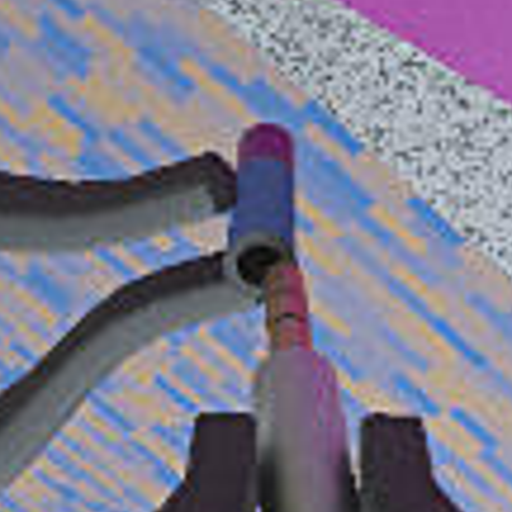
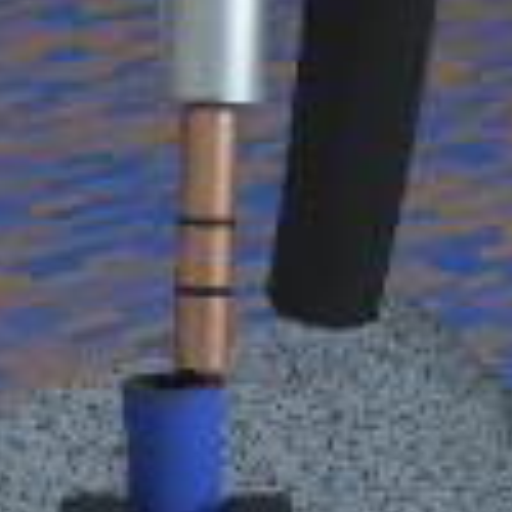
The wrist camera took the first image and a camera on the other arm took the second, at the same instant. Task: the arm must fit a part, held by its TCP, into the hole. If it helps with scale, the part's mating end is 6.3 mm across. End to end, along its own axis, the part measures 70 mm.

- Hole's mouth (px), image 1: (260, 265)
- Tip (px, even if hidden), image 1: (283, 278)
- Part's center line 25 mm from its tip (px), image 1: (293, 365)
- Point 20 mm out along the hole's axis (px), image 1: (256, 328)
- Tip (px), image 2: (200, 374)
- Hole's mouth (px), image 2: (172, 382)
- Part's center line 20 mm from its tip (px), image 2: (207, 193)
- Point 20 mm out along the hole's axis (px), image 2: (169, 199)
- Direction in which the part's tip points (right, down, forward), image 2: [-0.03, 0.96, 0.27]
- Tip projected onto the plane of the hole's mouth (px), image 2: (200, 376)
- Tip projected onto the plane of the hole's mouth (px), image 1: (283, 277)

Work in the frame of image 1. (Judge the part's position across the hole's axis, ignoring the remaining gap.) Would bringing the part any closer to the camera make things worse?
No

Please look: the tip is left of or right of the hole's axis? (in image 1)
Right

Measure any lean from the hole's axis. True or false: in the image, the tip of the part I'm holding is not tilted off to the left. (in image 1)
False
